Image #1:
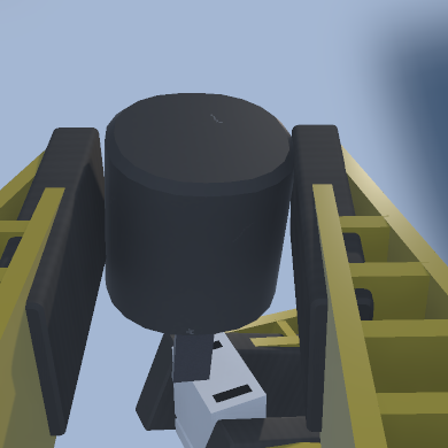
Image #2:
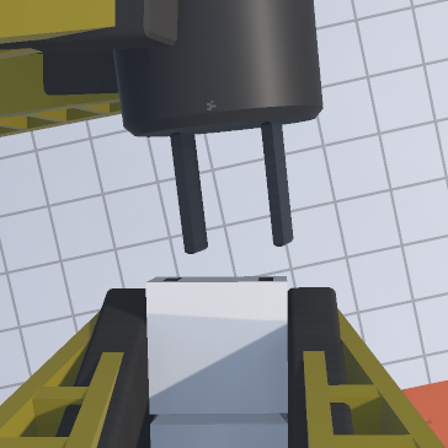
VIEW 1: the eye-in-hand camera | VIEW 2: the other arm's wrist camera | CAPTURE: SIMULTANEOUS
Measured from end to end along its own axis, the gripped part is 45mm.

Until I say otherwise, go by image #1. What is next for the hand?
Swing the gripped part's rear end 5° left and 4° away from the camera, pivoting on its tip. Roll it 13° counterclockwise, as seen from its rear end. Shift the gripped part 5.8 mm right and 0.5 mm towards the camera. Then guide it straight in.
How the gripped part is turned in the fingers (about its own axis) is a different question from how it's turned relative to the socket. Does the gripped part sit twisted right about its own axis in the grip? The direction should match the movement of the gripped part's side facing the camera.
yes
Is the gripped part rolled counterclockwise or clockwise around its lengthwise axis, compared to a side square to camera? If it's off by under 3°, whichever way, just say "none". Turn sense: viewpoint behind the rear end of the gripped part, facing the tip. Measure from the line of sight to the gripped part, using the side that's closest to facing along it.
counterclockwise
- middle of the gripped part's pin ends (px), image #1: (184, 352)
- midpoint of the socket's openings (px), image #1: (217, 370)
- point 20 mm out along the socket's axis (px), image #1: (217, 281)
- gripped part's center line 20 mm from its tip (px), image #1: (191, 267)
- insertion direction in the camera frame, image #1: [-0.02, 0.82, 0.57]
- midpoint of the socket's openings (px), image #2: (219, 279)
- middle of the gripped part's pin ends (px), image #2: (239, 248)
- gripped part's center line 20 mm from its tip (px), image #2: (223, 101)
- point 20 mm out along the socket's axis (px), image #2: (216, 127)
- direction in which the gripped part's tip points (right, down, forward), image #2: [0.10, 0.97, 0.22]
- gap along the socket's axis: 4.0 mm
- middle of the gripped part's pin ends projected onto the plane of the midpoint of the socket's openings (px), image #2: (240, 276)
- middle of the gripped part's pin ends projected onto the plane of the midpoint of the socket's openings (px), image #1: (185, 369)
